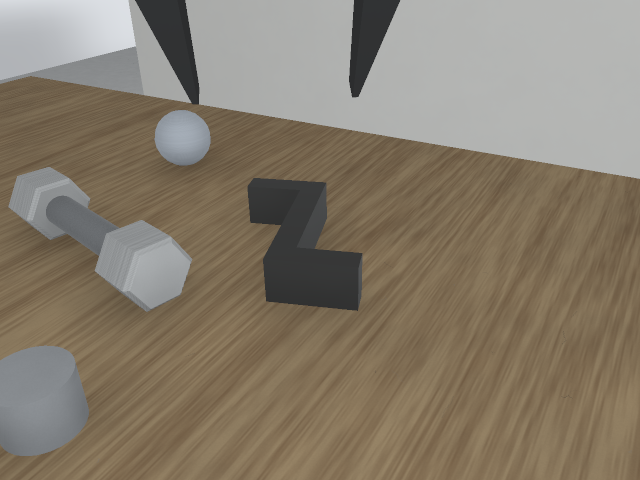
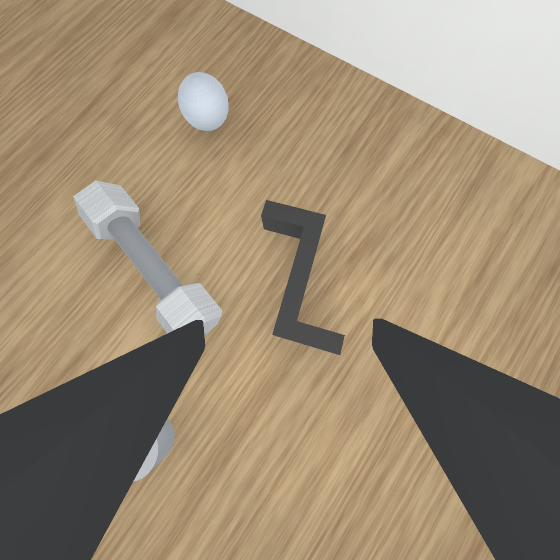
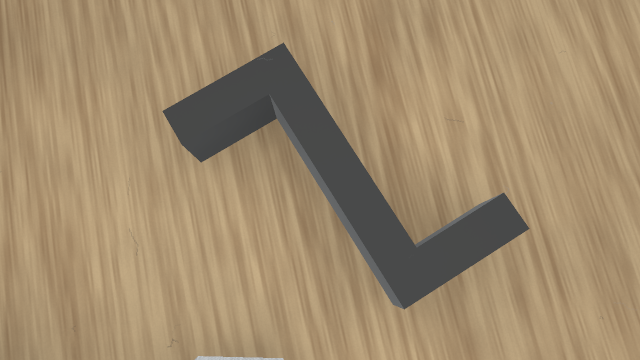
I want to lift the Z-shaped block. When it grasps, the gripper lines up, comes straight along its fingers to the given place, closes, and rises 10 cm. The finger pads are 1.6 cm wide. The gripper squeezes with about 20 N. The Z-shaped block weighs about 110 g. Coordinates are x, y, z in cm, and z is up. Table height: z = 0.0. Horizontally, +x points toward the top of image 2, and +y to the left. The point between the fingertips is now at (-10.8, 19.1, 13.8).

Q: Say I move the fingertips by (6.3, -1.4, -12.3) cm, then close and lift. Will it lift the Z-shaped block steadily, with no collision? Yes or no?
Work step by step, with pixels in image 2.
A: Open fingertips: (260, 273) and (343, 271)
Their height above the table: 1.5 cm
Way in: clear.
The fingers overlap it by 2.3 cm from their tips.
Width at the pads: 2.4 cm
Once gripped, the pads press on it head-on.
Weight: about 110 g
Center of mass: (299, 276)
The pads can hold that.
Answer: Yes
